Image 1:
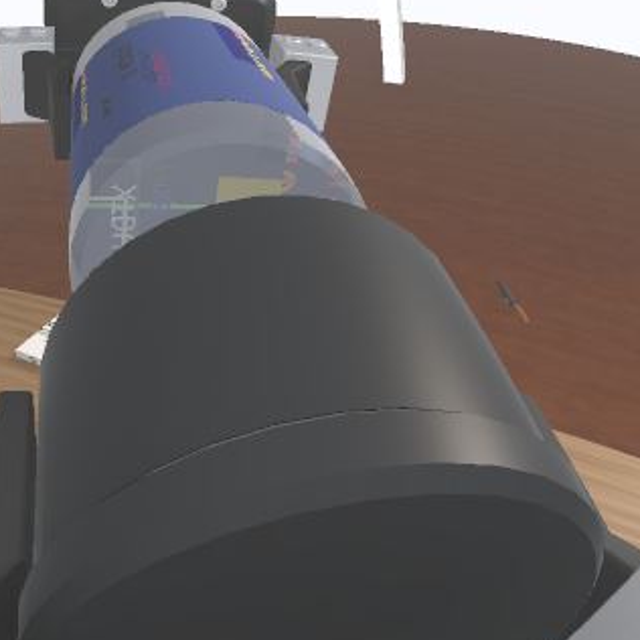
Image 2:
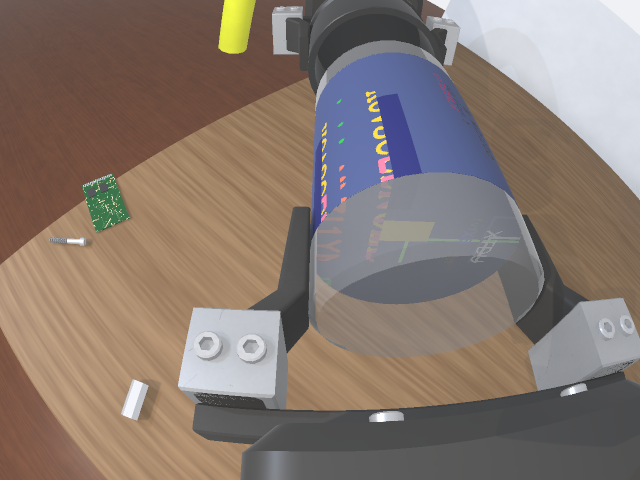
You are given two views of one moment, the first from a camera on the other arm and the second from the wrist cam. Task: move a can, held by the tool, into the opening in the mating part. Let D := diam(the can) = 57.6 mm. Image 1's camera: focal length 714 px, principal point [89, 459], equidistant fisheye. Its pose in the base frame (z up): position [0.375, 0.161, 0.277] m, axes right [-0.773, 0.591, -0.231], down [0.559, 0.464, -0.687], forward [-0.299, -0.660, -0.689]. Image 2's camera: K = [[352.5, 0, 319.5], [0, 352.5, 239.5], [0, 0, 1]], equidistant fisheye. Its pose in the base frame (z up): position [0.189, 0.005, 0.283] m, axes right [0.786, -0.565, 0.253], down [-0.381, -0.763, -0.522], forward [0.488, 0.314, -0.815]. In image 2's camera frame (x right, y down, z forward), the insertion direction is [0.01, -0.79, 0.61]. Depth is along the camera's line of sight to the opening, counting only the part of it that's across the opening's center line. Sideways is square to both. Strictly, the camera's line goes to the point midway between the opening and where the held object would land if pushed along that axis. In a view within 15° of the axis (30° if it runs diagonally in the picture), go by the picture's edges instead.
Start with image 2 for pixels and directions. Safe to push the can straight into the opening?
Yes. It's lined up and straight, so slide it straight in.
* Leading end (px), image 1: [227, 276]
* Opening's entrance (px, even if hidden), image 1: [259, 387]
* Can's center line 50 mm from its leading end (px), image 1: [192, 158]
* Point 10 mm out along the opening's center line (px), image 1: [247, 344]
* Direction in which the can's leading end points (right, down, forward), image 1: [0.01, 0.76, -0.65]
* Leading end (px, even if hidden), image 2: [385, 102]
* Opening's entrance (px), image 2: [376, 70]
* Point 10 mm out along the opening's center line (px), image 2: [379, 79]
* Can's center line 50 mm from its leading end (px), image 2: [404, 183]
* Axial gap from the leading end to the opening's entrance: 30.1 mm
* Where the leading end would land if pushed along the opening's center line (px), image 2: [376, 71]
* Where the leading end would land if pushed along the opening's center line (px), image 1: [258, 389]
